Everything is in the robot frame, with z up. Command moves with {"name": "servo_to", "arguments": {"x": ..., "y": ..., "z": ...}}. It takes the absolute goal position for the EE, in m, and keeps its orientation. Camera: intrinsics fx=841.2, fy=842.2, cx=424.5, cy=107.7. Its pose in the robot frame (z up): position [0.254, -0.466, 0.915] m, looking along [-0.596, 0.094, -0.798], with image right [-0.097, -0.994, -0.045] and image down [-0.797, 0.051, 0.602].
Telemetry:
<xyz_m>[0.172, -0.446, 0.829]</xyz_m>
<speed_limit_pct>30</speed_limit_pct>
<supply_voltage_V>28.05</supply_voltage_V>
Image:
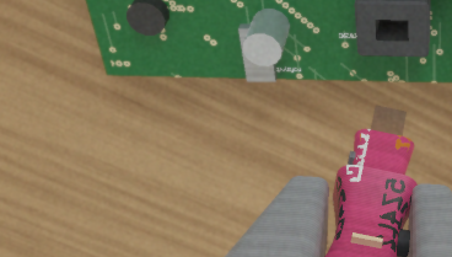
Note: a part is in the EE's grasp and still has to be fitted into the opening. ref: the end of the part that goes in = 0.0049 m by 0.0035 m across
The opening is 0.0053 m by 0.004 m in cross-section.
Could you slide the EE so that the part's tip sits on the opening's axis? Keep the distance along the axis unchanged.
{"name": "servo_to", "arguments": {"x": 0.180, "y": -0.446, "z": 0.829}}
